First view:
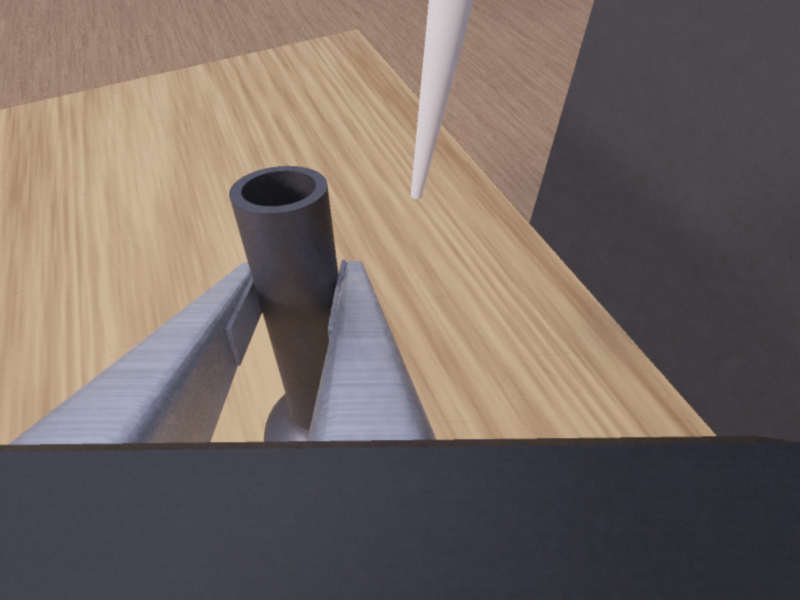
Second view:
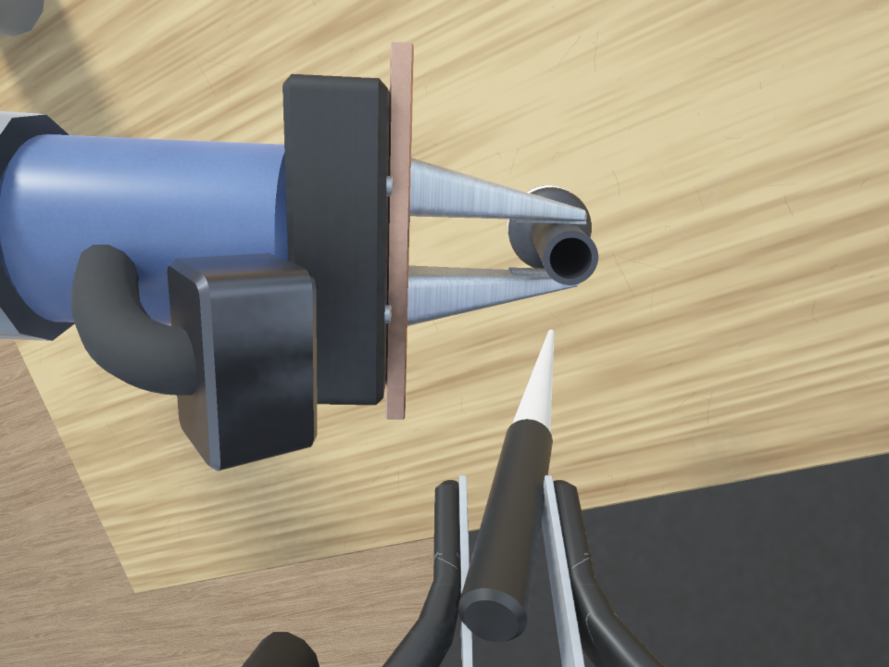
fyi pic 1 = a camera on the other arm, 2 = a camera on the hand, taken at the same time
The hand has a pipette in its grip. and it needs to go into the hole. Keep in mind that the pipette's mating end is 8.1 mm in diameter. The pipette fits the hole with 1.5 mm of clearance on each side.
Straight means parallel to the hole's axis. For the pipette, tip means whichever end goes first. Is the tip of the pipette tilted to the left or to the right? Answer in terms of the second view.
The tip is tilted to the right.
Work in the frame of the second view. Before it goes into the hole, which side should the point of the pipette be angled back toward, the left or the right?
It should be angled back toward the left.
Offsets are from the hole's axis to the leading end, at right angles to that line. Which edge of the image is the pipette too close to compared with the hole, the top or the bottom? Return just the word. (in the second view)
bottom
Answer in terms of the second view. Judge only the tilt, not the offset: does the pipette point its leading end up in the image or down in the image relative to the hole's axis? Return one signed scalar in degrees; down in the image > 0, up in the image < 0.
-6.6
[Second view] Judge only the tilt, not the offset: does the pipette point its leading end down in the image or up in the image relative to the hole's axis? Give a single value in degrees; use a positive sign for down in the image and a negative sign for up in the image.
-6.6
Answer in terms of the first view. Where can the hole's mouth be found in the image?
(278, 187)
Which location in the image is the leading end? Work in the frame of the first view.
(416, 195)
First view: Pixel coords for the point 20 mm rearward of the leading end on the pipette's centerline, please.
(441, 53)
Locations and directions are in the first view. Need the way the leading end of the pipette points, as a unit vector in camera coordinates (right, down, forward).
[-0.12, 0.64, 0.76]
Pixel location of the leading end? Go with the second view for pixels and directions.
(551, 332)
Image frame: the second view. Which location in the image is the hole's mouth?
(570, 258)
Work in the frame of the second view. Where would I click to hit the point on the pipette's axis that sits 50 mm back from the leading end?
(531, 424)
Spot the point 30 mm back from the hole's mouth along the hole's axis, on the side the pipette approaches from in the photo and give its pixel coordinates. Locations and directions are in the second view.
(586, 280)
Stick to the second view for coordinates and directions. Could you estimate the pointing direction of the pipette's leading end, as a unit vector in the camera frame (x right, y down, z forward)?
[0.24, -0.38, 0.89]
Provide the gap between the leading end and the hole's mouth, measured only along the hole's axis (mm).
0.3 mm
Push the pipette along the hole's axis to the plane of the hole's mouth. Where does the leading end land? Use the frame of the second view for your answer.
(551, 331)
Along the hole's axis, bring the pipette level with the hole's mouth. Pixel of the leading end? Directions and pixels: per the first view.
(416, 197)
